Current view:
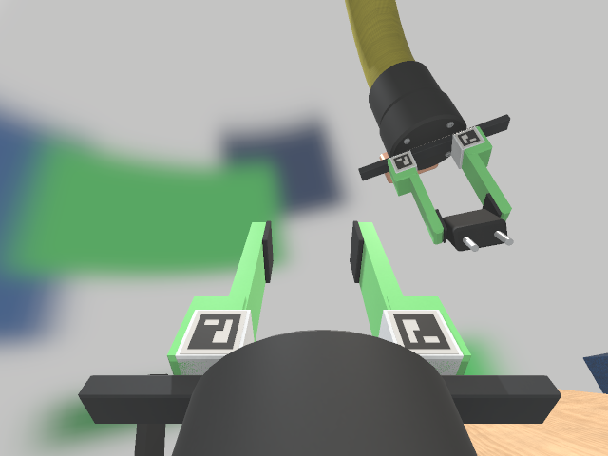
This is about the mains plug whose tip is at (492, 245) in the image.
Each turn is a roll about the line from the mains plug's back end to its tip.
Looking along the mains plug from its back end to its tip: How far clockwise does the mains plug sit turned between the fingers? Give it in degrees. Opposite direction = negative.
-6

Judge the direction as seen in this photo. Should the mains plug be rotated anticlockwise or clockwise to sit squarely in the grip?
Anticlockwise

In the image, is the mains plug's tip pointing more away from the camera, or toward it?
Toward
